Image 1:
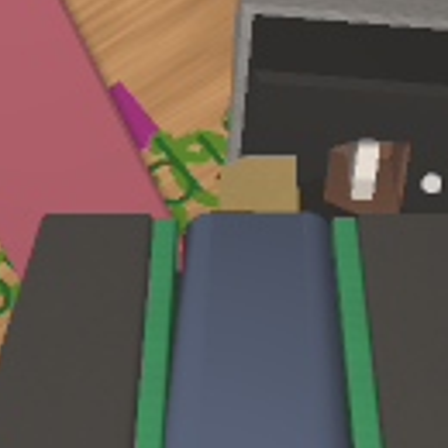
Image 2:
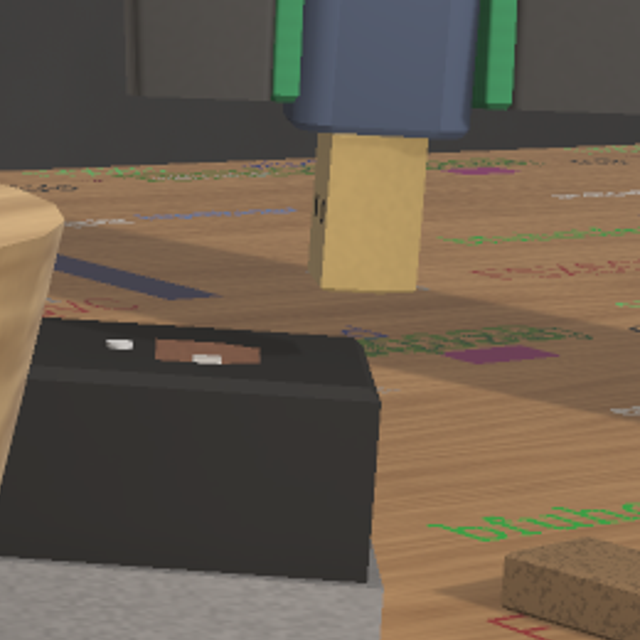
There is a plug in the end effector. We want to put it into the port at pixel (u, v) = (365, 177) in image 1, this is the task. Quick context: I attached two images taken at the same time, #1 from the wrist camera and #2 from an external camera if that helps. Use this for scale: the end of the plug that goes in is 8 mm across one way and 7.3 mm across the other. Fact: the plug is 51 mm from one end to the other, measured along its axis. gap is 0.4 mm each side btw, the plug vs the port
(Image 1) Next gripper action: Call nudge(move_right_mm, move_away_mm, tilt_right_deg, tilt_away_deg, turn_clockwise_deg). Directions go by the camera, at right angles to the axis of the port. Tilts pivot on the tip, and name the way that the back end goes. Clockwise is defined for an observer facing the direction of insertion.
nudge(10.9, 3.2, 0, 0, 5)
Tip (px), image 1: (258, 188)
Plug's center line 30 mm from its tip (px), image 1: (256, 384)
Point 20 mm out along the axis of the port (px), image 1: (380, 290)
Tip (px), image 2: (361, 284)
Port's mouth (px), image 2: (207, 352)
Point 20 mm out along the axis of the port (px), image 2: (225, 95)
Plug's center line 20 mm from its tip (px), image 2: (382, 22)
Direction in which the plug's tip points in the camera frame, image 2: [-0.05, 0.98, 0.17]
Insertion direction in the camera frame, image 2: [-0.05, 0.98, 0.17]
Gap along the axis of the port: 6 mm
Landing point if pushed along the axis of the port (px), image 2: (355, 365)
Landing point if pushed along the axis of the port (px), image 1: (258, 157)
